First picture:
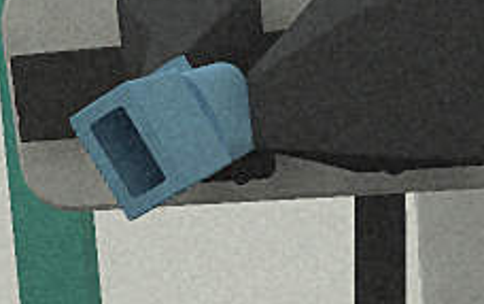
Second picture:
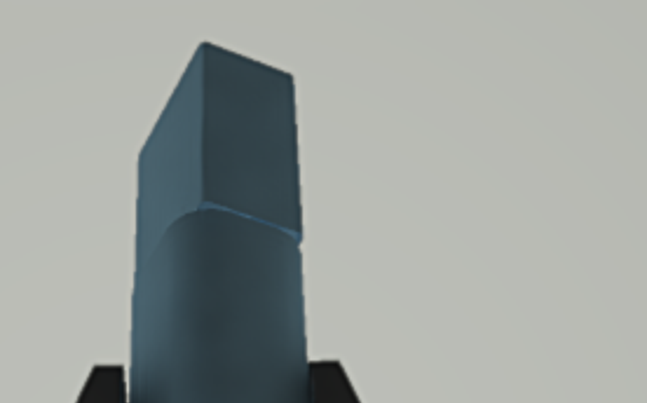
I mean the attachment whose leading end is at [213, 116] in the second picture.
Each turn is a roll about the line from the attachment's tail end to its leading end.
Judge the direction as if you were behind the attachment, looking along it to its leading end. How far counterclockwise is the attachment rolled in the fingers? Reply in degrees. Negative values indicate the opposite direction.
-26.2
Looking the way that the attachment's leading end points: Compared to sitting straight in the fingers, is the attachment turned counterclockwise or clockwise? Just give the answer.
clockwise
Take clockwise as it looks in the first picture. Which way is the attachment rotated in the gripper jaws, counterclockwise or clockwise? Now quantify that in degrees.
counterclockwise, 26.2 deg
